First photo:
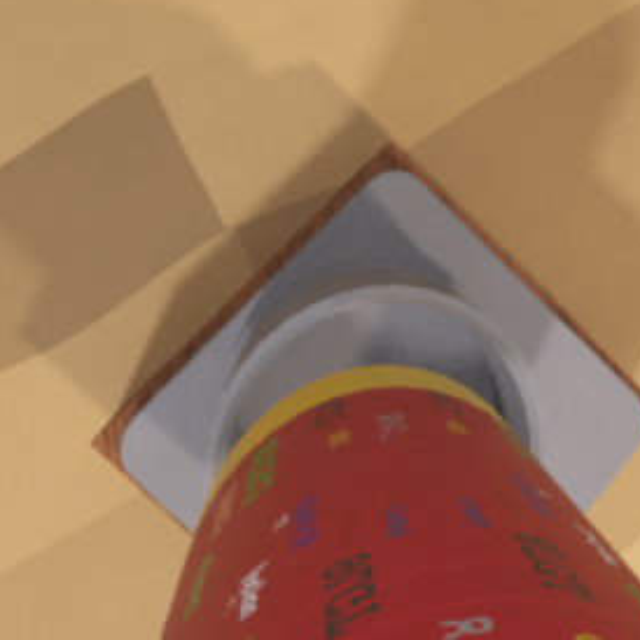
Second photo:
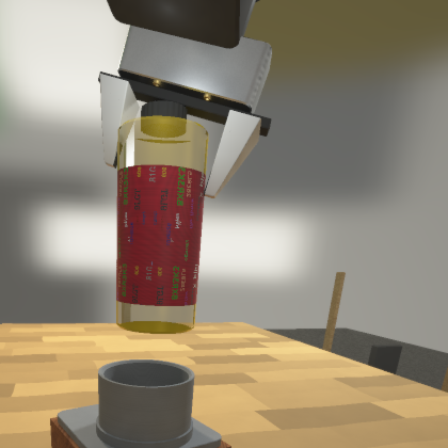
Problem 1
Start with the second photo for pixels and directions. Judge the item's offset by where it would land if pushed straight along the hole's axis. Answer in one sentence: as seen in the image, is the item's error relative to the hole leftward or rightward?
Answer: Its error is rightward.
